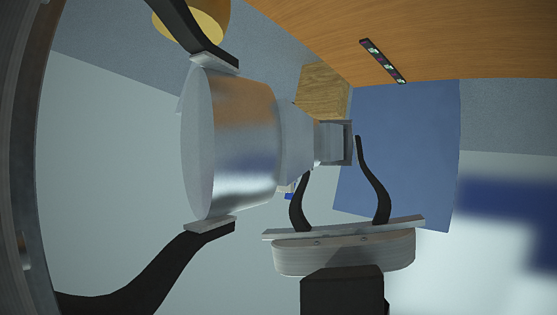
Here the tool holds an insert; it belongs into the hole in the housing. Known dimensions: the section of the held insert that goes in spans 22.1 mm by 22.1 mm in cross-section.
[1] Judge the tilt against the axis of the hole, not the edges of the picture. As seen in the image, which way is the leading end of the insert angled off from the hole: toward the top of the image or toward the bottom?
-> top

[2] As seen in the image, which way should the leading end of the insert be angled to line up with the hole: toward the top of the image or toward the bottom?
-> bottom

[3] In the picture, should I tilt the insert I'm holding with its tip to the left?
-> Yes

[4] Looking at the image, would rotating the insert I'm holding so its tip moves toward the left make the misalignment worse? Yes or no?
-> No
